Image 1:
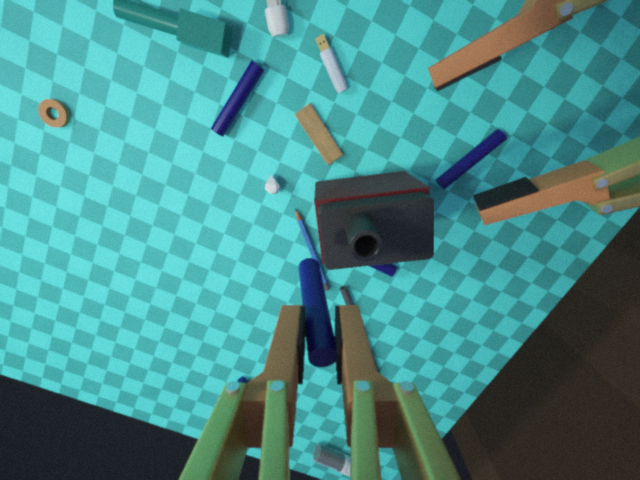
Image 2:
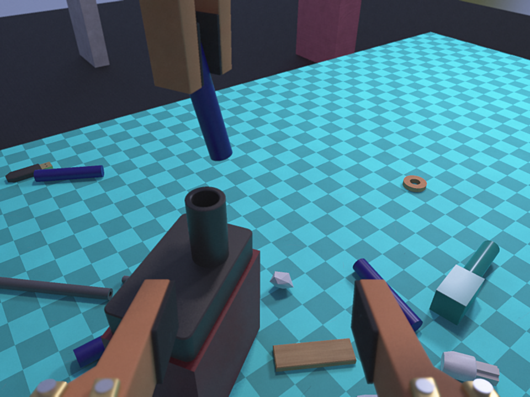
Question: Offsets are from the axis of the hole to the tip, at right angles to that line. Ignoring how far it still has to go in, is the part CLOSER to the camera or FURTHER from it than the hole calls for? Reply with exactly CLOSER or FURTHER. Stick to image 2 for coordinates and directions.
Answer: FURTHER
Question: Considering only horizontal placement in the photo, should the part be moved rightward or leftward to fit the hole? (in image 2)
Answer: It should be moved leftward.
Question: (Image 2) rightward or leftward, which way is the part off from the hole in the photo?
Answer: rightward
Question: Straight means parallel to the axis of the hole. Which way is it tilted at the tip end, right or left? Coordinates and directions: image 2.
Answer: right
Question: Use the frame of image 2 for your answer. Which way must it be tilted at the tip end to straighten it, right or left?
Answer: left
